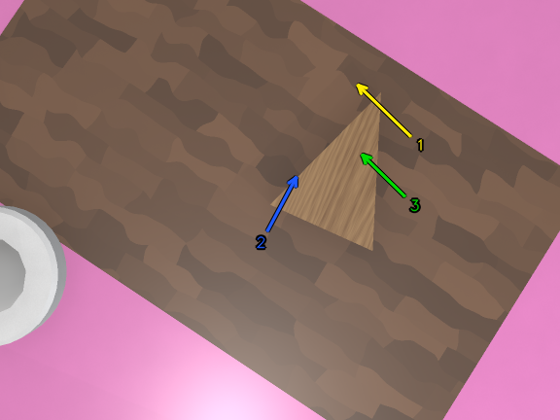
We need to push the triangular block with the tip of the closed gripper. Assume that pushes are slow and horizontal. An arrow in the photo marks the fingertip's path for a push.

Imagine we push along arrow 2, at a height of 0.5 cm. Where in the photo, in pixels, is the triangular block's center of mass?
(340, 182)

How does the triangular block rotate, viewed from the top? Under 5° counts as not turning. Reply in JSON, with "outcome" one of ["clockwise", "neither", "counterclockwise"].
{"outcome": "clockwise"}
